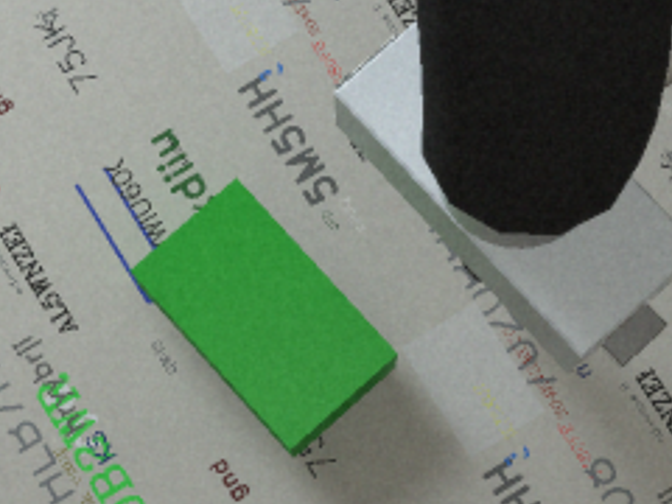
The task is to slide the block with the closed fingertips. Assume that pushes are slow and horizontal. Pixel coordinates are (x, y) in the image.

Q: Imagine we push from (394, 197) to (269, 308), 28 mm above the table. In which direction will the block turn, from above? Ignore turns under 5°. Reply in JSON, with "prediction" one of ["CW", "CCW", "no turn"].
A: {"prediction": "no turn"}
